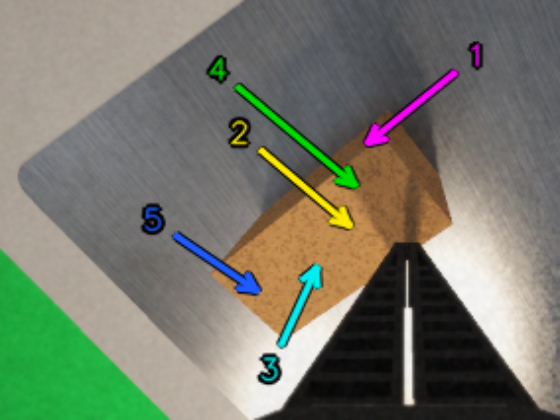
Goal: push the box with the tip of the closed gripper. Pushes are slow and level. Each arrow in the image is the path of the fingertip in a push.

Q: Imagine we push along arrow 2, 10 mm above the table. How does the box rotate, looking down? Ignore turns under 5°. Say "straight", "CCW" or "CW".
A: CCW
